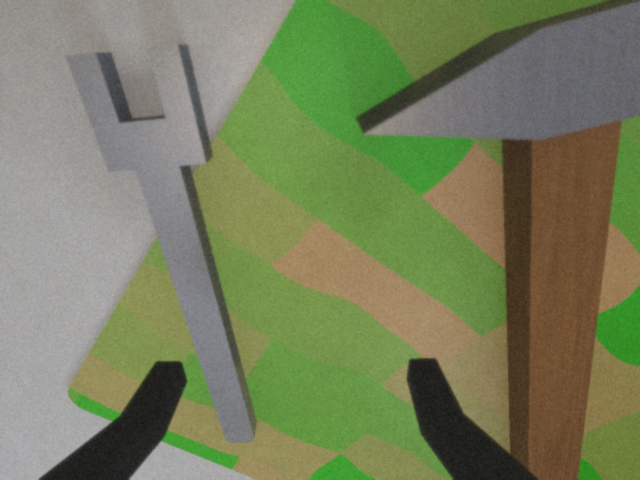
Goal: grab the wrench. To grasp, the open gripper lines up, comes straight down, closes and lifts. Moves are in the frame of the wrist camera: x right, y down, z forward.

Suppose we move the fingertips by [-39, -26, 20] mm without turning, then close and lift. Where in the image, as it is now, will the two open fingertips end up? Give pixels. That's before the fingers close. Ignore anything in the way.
[101, 282] and [290, 279]

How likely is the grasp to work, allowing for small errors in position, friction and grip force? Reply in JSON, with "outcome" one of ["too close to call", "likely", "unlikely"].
{"outcome": "likely"}
